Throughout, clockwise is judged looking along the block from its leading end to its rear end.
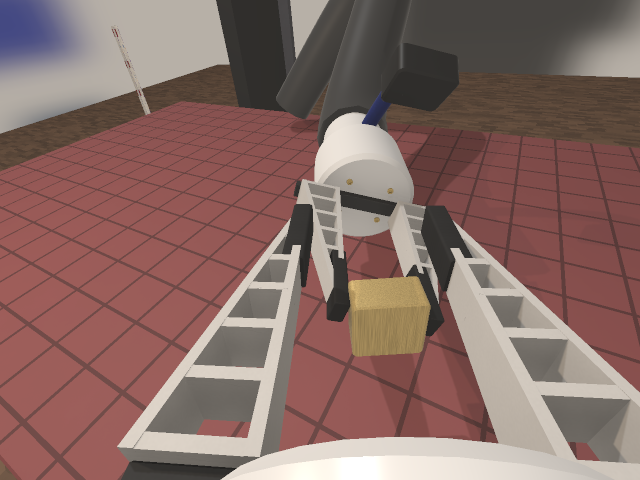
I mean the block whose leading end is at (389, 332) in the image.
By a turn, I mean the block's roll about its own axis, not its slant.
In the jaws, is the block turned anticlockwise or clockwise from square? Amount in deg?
Anticlockwise, 18°

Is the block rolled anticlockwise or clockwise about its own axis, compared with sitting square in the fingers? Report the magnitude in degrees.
Anticlockwise, 18°
